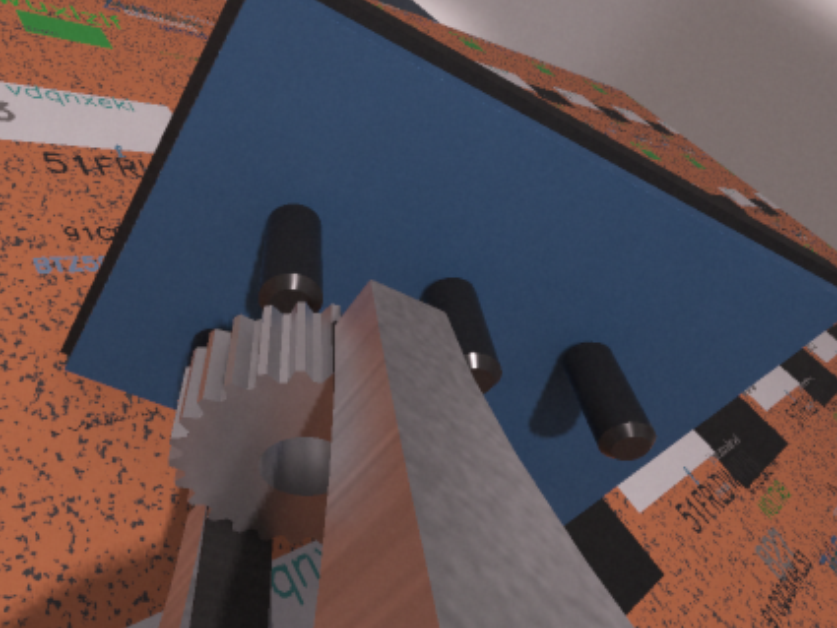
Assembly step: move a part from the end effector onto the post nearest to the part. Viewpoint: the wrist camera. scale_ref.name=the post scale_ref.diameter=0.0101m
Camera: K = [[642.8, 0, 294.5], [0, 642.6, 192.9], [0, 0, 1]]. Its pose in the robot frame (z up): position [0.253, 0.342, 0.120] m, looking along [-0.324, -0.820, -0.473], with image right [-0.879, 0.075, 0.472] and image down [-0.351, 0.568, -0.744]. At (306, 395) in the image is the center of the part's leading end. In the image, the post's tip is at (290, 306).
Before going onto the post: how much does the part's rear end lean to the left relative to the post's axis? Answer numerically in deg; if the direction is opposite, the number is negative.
0.0
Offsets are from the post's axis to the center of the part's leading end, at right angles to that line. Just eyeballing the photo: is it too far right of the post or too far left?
It's too far right.
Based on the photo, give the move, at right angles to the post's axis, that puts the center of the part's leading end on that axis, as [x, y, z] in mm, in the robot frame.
[0.6, -0.1, -4.2]
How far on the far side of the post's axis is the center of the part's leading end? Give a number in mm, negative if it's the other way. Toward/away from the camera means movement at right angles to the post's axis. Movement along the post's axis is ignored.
-3
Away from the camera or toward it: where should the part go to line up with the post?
Away from it
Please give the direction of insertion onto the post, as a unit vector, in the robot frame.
[-0.11, -0.99, 0.00]
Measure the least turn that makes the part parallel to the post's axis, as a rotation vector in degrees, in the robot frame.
[0, 0, 0]
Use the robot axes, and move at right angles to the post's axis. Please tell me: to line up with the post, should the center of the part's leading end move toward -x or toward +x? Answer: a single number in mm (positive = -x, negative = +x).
-1
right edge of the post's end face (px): (312, 306)
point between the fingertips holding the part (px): (300, 420)
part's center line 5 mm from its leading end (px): (305, 429)
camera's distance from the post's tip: 10.0 cm
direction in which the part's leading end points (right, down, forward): [0.02, -0.53, 0.85]
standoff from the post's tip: 20 mm
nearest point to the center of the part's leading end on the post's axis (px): (286, 413)
